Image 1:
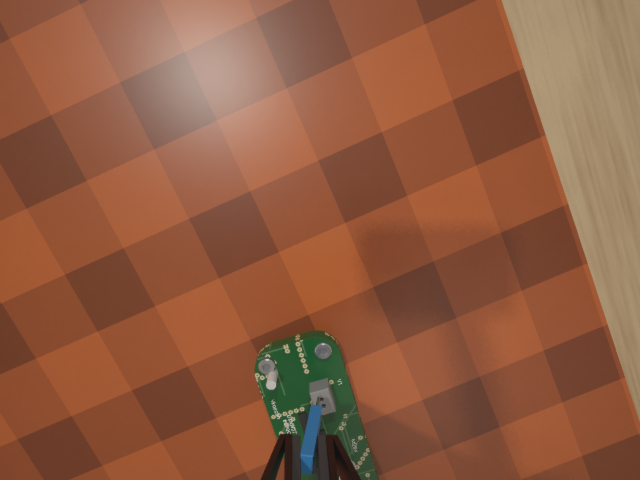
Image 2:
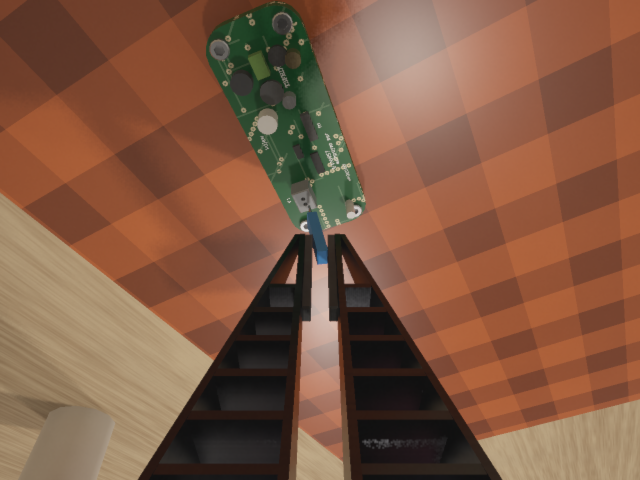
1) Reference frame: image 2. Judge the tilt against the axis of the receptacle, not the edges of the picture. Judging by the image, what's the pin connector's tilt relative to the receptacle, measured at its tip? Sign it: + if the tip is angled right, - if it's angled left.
-7°
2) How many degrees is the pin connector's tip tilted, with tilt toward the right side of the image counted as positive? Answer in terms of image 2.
-7°
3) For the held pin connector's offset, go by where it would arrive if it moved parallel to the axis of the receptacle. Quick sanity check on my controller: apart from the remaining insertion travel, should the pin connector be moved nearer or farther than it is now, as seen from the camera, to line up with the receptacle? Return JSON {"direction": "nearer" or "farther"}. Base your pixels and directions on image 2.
{"direction": "nearer"}
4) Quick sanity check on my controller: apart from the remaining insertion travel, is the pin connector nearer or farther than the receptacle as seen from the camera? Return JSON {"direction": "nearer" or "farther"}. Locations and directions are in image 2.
{"direction": "farther"}
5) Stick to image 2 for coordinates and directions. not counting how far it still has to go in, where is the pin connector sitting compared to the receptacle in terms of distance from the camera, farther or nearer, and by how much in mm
farther, 2 mm
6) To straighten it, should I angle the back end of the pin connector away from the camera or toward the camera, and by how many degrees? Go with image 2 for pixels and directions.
Away from the camera, 2 degrees
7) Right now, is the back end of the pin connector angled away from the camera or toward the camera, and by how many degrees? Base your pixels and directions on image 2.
Toward the camera, 2 degrees
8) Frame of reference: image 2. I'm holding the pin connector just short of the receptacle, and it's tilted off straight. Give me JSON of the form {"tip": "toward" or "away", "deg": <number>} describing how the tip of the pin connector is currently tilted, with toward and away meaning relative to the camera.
{"tip": "away", "deg": 2}
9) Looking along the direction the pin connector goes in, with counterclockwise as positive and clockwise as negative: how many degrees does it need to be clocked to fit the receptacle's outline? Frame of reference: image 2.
20°
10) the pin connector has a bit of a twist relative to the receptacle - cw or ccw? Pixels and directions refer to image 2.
cw
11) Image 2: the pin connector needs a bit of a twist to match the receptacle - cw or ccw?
ccw
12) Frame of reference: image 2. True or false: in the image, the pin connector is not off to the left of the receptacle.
True
